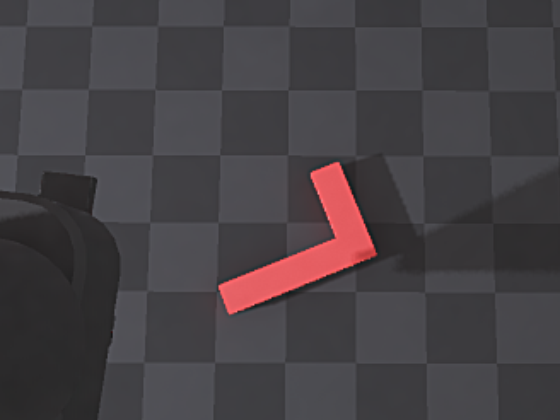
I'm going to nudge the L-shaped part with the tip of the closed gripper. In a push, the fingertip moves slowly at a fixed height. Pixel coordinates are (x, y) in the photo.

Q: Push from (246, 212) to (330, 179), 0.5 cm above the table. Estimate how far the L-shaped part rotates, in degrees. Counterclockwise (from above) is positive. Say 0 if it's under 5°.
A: -18

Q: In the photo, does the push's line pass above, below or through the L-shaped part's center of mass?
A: Above it

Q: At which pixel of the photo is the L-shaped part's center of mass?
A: (310, 248)
